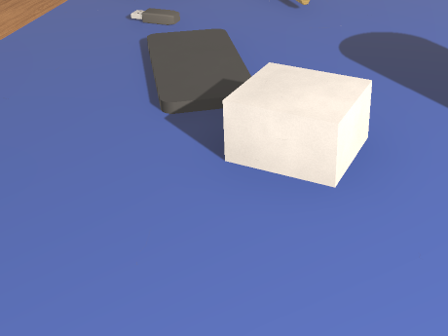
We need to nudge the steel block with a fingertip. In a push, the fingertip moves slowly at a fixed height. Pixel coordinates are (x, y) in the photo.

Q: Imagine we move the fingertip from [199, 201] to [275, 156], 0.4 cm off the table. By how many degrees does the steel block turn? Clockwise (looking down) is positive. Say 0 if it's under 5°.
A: 0
